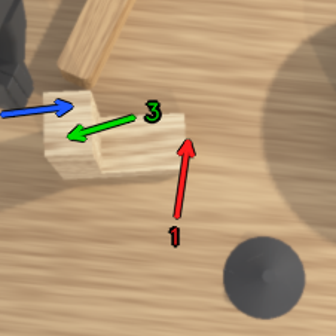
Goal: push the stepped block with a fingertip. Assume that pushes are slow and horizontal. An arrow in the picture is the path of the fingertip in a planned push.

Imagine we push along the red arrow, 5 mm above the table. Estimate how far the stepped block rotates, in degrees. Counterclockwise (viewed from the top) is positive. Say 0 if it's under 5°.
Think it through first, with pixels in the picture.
The push goes from (177, 216) to (187, 142).
In the picture, it goes mostly up.
The center of mass is at (97, 140). Projected to the push's height, it's at (101, 148).
The push's line passes right of the center of mass.
Pushing up, right of the center of mass, turns it counterclockwise.
Answer: 29
